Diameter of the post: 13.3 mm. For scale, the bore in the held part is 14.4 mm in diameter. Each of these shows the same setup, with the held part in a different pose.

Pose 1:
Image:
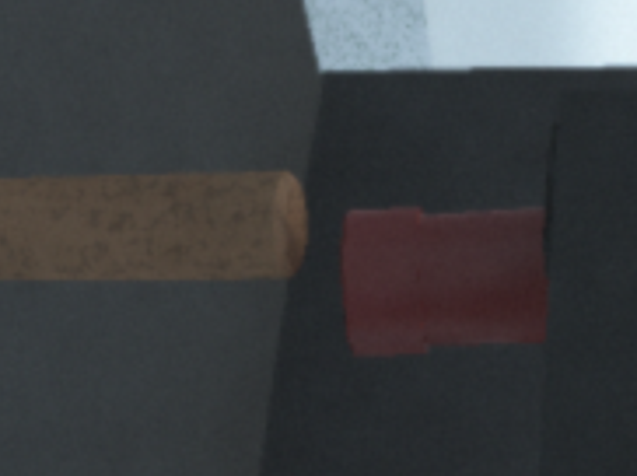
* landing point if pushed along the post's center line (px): [301, 283]
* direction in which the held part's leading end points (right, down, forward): [-0.99, 0.04, -0.10]

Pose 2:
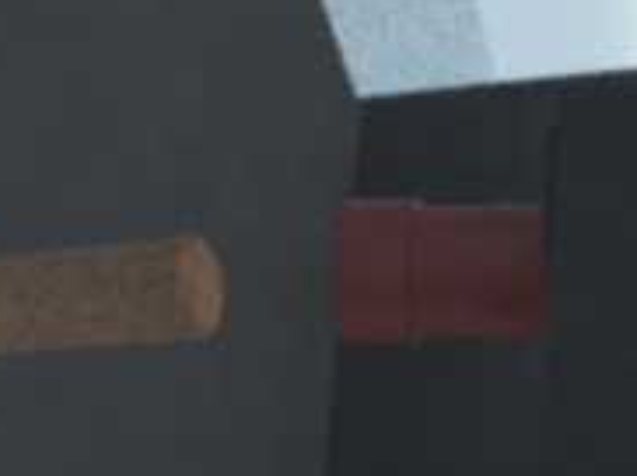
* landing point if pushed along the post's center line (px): [213, 282]
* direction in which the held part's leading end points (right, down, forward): [-1.00, 0.00, 0.00]

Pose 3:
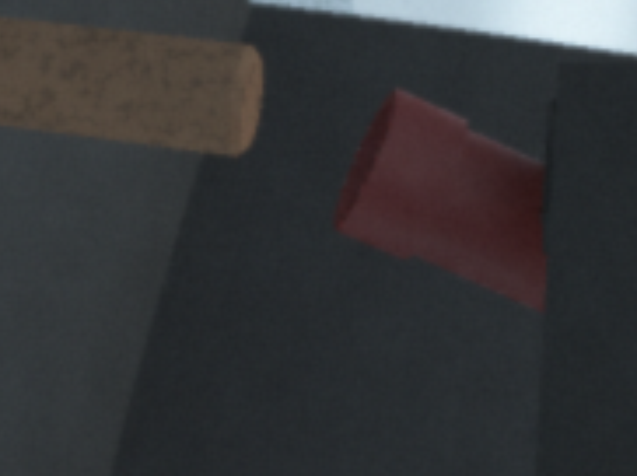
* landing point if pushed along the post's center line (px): [245, 142]
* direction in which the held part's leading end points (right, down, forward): [-0.86, -0.39, -0.34]

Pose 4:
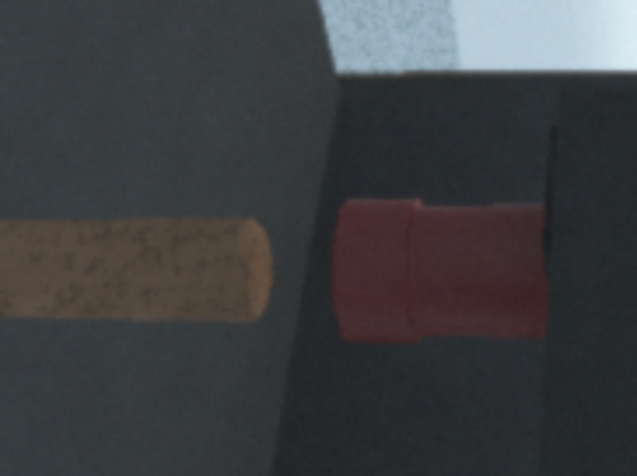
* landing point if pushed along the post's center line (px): [259, 270]
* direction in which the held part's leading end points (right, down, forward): [-1.00, 0.00, 0.00]

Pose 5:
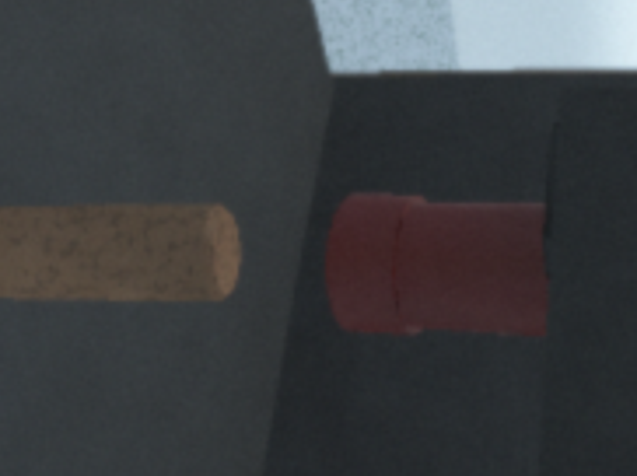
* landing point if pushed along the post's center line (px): [223, 261]
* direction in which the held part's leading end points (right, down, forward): [-0.99, -0.03, 0.16]

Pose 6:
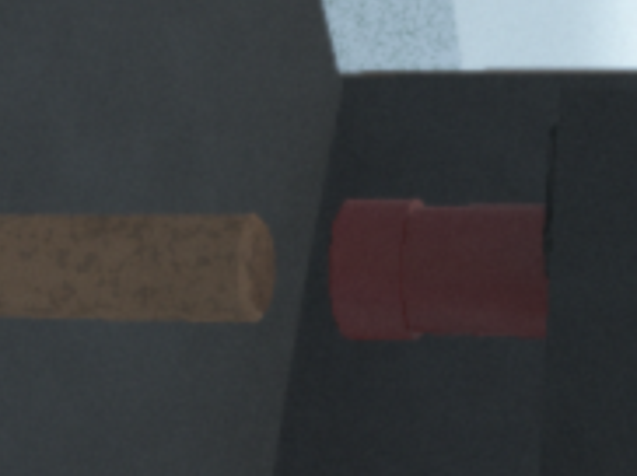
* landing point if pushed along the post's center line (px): [284, 268]
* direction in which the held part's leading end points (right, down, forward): [-1.00, -0.01, 0.07]

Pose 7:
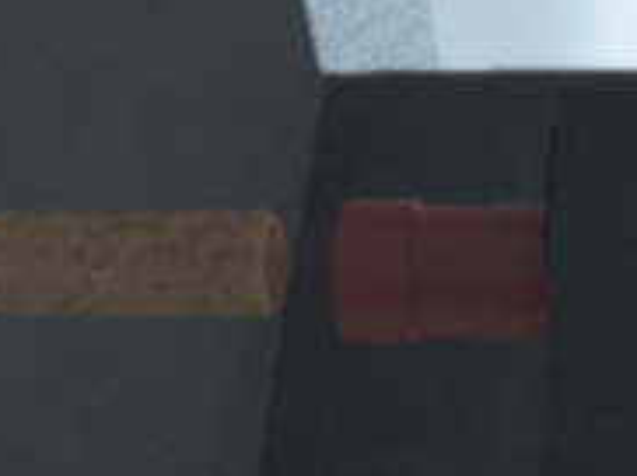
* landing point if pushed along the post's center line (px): [286, 270]
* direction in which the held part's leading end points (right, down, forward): [-1.00, 0.00, 0.00]

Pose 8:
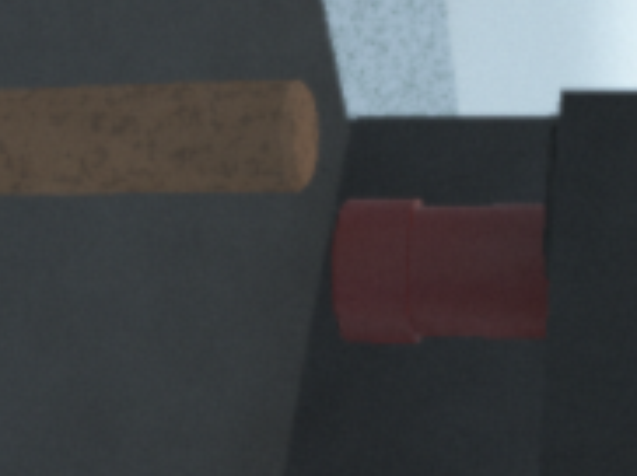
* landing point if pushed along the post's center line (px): [330, 270]
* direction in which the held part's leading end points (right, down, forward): [-1.00, 0.00, 0.00]
